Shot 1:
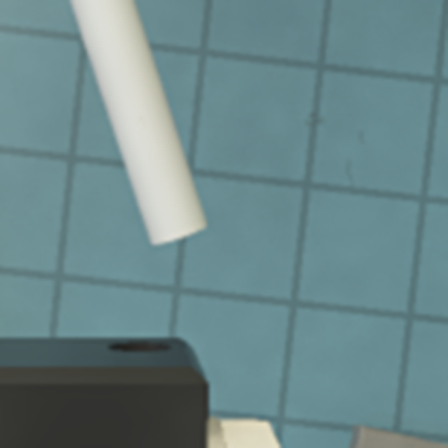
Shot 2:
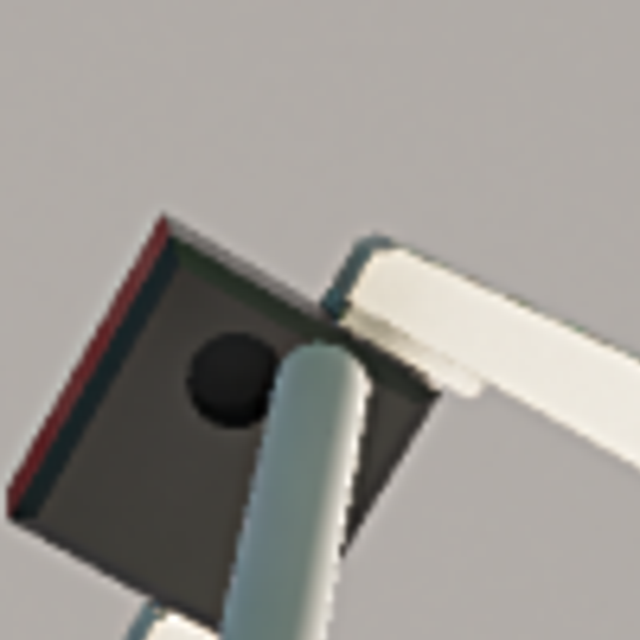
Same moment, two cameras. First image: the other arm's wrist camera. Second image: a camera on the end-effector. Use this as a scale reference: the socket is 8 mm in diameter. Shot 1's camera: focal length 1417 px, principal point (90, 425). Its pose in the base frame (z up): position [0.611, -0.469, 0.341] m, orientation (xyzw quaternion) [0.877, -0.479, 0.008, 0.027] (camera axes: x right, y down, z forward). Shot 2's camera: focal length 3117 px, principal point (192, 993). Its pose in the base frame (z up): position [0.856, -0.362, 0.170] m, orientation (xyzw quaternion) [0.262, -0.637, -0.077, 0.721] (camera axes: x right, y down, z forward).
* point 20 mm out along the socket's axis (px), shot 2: (253, 425)
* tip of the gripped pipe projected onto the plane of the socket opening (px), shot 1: (178, 352)
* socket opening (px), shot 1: (139, 347)
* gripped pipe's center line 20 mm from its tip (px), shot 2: (297, 506)
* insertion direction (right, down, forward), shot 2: [-0.06, -0.36, 0.93]
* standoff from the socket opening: 14.4 mm
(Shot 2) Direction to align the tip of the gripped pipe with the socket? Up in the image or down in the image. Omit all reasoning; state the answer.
down
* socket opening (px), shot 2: (235, 380)
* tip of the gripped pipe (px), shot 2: (321, 385)
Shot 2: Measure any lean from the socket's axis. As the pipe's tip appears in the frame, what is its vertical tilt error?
Tip tilted up
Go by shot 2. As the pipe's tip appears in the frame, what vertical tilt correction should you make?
Tip tilted down
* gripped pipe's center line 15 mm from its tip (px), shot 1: (140, 115)
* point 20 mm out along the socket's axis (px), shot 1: (140, 186)
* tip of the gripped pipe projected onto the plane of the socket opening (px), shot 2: (304, 355)
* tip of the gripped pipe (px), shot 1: (179, 234)
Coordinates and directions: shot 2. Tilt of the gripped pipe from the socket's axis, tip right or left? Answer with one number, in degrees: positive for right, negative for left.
+10.0
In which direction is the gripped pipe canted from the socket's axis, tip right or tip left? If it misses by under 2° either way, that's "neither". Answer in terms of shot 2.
right
